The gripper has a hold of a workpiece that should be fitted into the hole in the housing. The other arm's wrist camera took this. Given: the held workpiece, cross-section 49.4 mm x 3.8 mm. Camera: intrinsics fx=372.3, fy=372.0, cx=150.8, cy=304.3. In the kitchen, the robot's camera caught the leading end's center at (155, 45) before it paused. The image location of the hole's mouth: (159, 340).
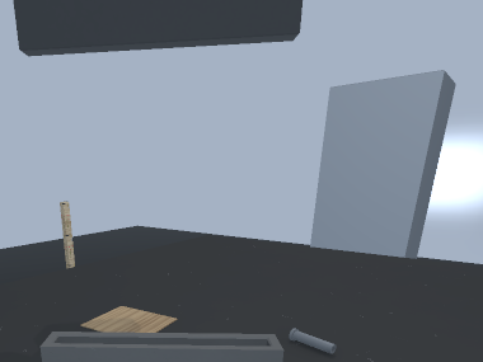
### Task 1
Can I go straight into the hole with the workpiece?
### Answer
Yes. It's lined up and straight, so guide it straight in.
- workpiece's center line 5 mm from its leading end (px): (155, 12)
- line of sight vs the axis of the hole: 65 degrees
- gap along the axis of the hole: 58 mm
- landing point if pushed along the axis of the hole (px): (160, 340)
